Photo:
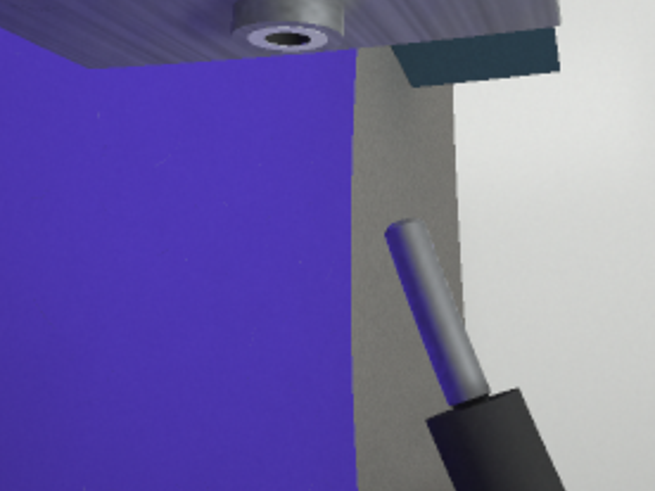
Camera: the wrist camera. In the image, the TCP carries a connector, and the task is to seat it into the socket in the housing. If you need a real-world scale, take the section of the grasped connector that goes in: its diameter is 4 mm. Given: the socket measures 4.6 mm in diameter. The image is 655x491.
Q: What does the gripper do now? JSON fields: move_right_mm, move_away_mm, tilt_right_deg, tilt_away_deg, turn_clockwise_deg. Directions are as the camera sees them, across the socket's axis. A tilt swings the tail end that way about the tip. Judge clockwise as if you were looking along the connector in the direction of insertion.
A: {"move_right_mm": -10.1, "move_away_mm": -1.3, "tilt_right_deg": -13, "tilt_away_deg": 11, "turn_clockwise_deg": 0}
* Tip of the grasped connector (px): (402, 222)
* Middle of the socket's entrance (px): (287, 38)
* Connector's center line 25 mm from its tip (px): (502, 473)
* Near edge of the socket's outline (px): (285, 31)
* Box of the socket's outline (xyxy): [264, 31, 311, 45]
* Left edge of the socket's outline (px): (264, 38)
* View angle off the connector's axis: 78.1°
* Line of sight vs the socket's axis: 73.4°
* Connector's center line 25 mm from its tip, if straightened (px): (432, 478)
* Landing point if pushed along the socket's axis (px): (390, 42)
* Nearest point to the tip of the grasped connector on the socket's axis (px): (292, 225)
